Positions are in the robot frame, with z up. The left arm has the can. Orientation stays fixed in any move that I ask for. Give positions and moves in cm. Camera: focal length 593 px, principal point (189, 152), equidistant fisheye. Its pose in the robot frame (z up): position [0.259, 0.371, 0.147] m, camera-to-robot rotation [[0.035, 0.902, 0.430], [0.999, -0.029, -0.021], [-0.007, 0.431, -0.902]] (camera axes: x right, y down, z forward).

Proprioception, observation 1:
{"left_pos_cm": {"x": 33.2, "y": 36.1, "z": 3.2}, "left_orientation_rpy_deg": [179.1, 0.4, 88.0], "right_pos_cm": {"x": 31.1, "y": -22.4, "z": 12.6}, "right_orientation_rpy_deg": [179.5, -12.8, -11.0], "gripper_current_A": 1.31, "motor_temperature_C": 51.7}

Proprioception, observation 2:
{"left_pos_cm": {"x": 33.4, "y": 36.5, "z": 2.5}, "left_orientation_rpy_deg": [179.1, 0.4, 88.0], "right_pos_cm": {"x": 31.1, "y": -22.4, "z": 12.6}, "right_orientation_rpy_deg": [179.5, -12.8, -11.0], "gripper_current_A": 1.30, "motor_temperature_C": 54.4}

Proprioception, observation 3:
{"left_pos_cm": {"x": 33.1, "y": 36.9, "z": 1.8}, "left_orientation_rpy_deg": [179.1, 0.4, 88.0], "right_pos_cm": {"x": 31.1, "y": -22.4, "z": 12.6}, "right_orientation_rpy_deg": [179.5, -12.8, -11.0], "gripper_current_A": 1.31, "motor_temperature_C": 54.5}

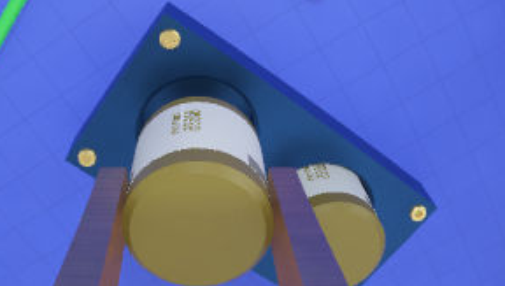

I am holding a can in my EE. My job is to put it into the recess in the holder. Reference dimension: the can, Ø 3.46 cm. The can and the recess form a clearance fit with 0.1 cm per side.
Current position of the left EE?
{"x": 33.1, "y": 36.9, "z": 1.8}

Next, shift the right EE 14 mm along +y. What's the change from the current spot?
{"x": 0.0, "y": 1.4, "z": 0.0}
